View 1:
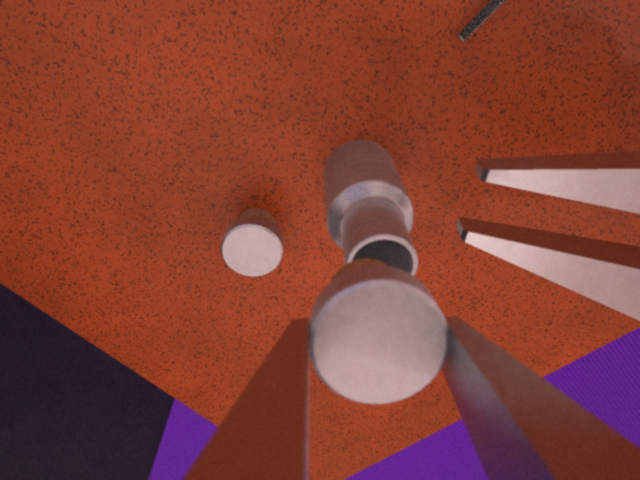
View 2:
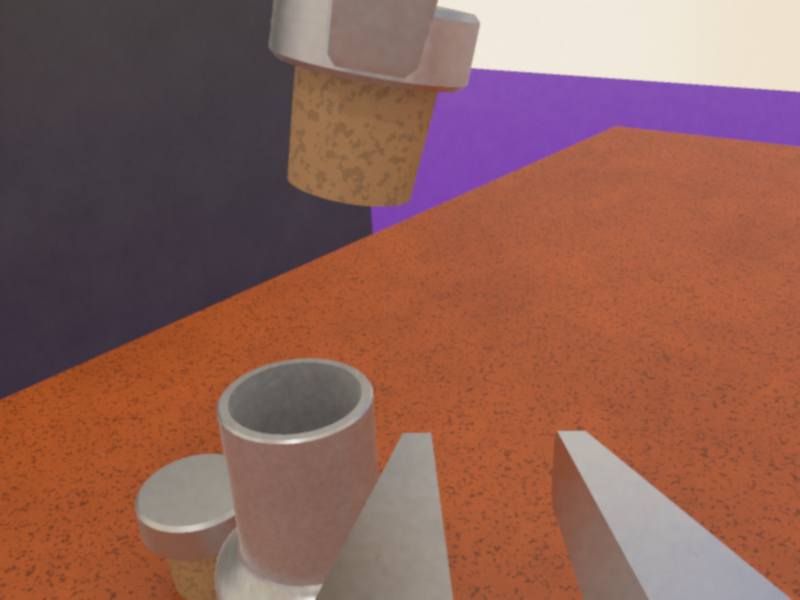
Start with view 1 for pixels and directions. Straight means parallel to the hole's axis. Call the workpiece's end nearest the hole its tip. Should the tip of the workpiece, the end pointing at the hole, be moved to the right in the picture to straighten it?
Yes
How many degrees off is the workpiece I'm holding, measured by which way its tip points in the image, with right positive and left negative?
-2.8°
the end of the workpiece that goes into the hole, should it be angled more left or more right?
right
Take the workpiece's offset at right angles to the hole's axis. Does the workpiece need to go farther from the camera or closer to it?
Farther from the camera, by 14.7 mm.
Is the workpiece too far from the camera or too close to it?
Too close to the camera, by 14.7 mm.
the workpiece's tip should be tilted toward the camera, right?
yes
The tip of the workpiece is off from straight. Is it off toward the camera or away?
away
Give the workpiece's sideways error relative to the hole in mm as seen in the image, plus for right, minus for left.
-6.9 mm
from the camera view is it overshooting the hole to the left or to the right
to the left
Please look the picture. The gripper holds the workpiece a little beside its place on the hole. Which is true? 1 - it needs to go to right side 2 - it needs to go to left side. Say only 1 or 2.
1
